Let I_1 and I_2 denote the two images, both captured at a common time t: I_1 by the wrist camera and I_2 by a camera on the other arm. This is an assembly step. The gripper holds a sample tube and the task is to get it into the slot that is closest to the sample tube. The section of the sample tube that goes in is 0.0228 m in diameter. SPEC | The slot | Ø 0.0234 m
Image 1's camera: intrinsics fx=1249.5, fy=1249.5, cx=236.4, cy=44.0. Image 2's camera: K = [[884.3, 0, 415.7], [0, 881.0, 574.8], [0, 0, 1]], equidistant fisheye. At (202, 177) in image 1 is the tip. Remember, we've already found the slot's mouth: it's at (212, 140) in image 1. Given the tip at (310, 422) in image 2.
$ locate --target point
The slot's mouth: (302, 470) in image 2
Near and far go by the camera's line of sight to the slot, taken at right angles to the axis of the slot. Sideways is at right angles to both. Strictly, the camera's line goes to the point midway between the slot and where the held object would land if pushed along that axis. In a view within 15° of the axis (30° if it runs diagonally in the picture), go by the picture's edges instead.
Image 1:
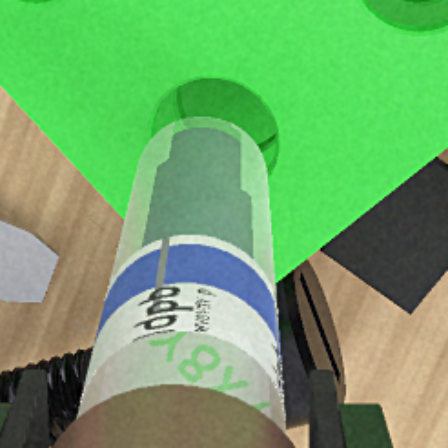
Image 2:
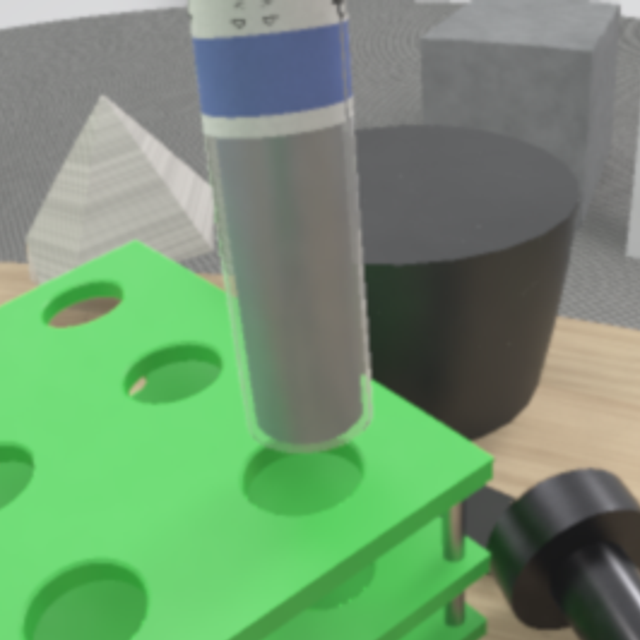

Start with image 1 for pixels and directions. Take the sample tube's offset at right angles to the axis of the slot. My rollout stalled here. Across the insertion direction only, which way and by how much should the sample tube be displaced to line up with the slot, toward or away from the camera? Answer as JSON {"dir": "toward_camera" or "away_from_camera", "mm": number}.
{"dir": "toward_camera", "mm": 3}
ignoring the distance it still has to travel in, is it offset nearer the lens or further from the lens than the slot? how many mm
further from the lens, 3 mm
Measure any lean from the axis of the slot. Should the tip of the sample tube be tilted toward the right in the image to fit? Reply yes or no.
yes
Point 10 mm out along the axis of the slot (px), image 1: (204, 157)
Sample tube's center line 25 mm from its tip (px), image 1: (197, 230)
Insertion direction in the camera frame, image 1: [0.13, -0.22, 0.97]
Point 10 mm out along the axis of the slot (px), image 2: (295, 430)
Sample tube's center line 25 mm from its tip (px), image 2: (296, 296)
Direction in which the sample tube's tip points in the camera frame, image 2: [0.03, 0.75, 0.66]
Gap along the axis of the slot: 1.2 cm
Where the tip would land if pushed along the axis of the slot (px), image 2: (317, 470)
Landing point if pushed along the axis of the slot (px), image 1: (212, 156)
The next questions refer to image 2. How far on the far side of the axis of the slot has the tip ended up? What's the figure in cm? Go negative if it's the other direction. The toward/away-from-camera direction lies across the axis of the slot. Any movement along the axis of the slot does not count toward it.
-0.1
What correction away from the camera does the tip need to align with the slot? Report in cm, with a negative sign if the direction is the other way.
0.1
